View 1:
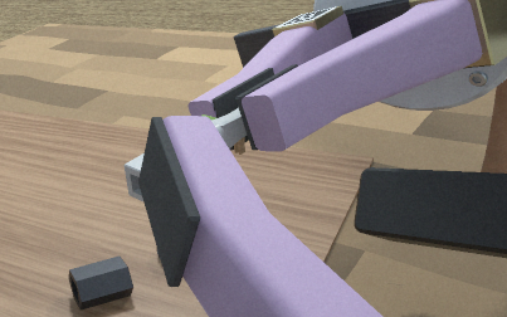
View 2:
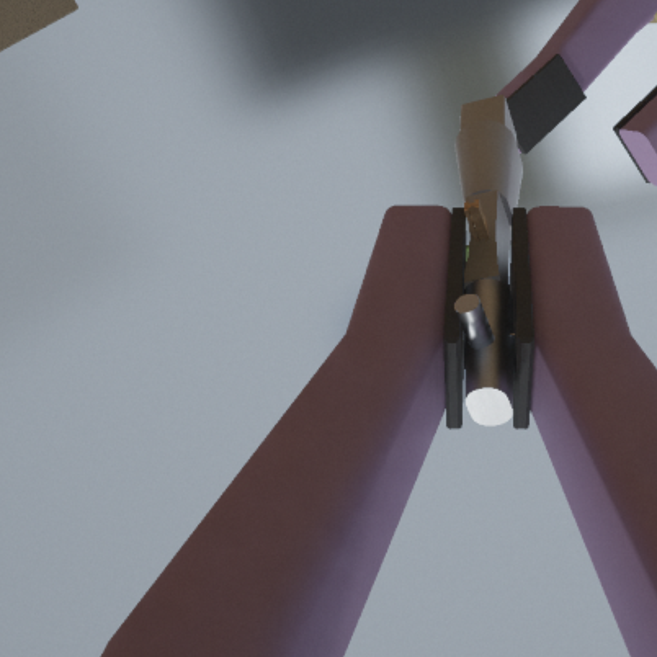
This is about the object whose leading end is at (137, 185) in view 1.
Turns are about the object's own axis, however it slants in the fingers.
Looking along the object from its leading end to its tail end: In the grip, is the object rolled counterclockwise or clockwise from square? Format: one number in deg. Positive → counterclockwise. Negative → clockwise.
-16

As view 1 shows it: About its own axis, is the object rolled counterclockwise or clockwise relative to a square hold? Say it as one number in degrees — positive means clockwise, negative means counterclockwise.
+16

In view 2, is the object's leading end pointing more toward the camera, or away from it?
Away

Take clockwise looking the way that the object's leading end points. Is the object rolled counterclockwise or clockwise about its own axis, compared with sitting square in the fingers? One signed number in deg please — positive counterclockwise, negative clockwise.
+16

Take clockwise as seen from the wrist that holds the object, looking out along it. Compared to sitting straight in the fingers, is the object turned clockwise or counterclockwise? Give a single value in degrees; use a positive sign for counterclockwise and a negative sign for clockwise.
+16
